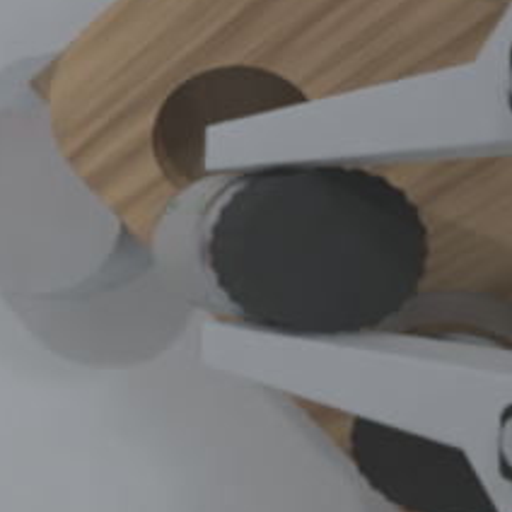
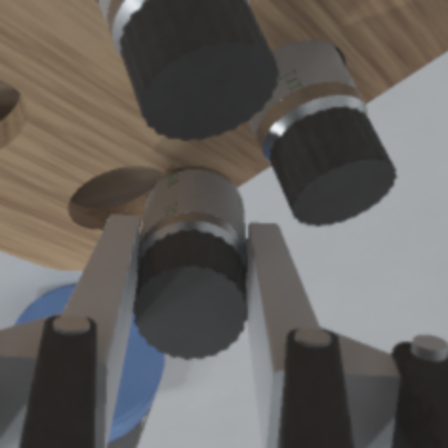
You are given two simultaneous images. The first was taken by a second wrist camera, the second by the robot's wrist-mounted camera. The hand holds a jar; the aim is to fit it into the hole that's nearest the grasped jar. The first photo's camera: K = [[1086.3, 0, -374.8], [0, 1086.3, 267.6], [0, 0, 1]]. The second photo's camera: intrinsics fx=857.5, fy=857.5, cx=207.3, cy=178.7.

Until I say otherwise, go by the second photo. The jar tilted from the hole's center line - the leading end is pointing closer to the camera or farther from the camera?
farther
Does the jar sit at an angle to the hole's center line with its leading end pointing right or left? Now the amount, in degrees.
right, 12°
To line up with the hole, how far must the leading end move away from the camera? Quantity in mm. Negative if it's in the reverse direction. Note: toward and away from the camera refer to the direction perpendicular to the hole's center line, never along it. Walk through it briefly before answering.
The second photo: leading end at (194, 205), hole at (120, 199)
The first photo: leading end at (221, 243), hole at (232, 139)
Let g be the gap along the axis, d the offset away from the second photo's camera, and s the offset to the right in the second photo
s ≈ 14.4 mm
In the second photo it looks 5.7 mm out along the axis: 0.84 g + 0.55 d - 0.03 s = 5.7
In the first photo it looks 7.1 mm across the axis (right is positive): -0.73 d + 0.69 s = 7.1
Solving: g = 4.8 mm, d = 3.9 mm
Answer: -3.9
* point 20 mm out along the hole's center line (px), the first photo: (204, 180)
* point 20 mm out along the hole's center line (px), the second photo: (145, 280)
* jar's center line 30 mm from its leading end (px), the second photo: (191, 285)
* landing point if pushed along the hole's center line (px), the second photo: (188, 187)
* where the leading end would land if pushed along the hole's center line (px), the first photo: (227, 232)
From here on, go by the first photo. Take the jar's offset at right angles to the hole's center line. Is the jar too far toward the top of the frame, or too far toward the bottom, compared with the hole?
Too far toward the bottom
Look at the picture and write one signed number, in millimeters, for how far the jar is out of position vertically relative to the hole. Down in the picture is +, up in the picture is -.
+14.7 mm
